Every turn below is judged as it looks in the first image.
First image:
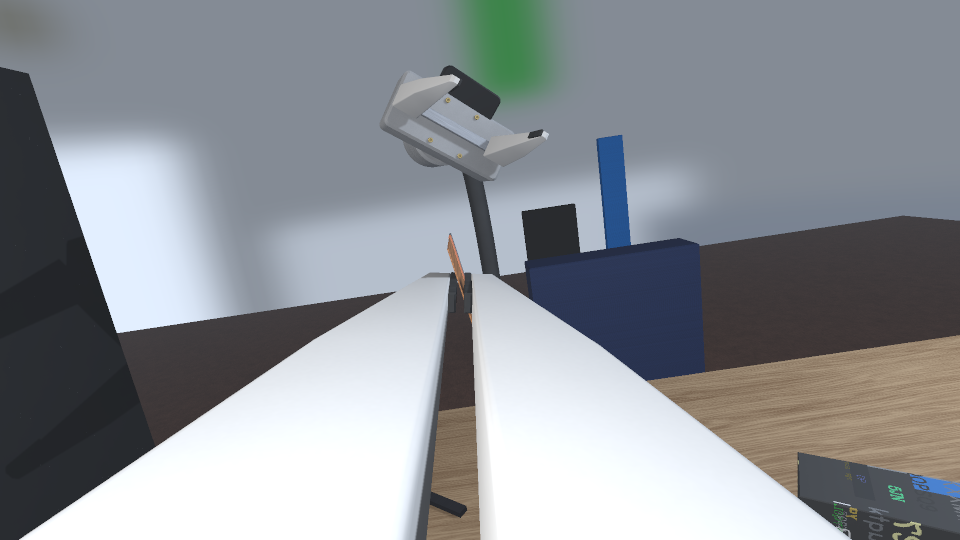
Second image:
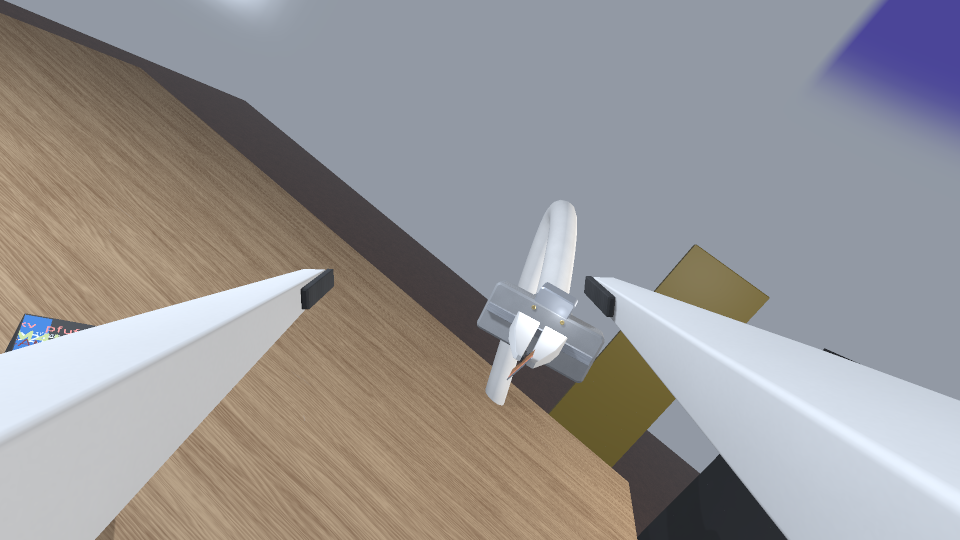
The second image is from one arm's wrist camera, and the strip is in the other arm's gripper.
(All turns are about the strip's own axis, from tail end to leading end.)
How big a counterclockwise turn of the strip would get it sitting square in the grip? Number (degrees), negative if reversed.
-19
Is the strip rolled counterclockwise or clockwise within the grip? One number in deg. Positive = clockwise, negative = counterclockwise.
-19
